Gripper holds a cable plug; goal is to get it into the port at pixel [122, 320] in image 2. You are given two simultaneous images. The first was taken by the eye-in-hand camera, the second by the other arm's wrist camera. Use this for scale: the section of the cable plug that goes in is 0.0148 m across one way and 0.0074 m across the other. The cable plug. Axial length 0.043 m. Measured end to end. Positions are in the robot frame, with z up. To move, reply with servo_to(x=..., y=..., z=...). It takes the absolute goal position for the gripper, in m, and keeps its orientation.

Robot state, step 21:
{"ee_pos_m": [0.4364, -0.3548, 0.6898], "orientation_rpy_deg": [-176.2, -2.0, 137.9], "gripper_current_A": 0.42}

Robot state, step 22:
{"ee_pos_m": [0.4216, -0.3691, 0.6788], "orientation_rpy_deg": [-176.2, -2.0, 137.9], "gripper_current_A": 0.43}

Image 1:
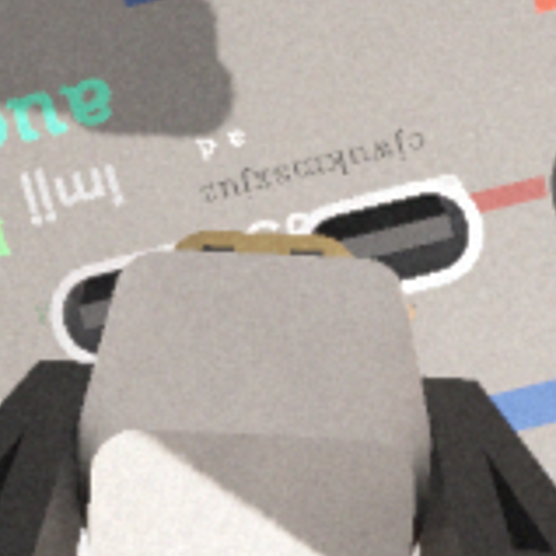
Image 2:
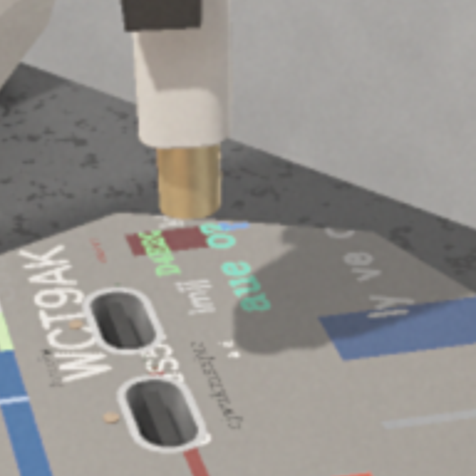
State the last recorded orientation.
[-176.2, -2.0, 137.9]

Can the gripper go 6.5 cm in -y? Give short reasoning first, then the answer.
Now at [0.4216, -0.3691, 0.6788]
Move by [0.0000, -0.0650, 0.0000]
x: 0.4216 + 0.0000 = 0.4216
y: -0.3691 - 0.0650 = -0.4341
z: 0.6788 + 0.0000 = 0.6788
Answer: servo_to(x=0.4216, y=-0.4341, z=0.6788)

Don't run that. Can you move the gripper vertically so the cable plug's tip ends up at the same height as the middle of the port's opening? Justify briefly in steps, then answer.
Now at [0.4216, -0.3691, 0.6788]
Move by [0.0000, 0.0000, -0.0255]
x: 0.4216 + 0.0000 = 0.4216
y: -0.3691 + 0.0000 = -0.3691
z: 0.6788 - 0.0255 = 0.6533
Answer: servo_to(x=0.4216, y=-0.3691, z=0.6533)

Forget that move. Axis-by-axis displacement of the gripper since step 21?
[-0.0148, -0.0143, -0.0110]
